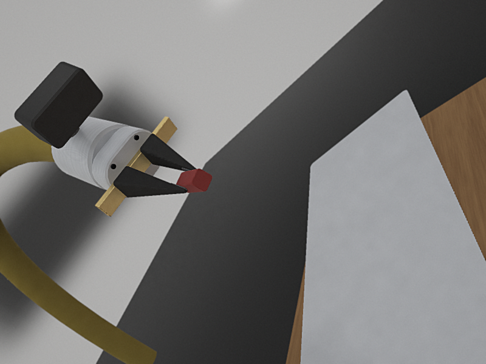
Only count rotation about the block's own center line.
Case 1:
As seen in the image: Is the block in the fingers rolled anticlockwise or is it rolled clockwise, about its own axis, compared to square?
Anticlockwise
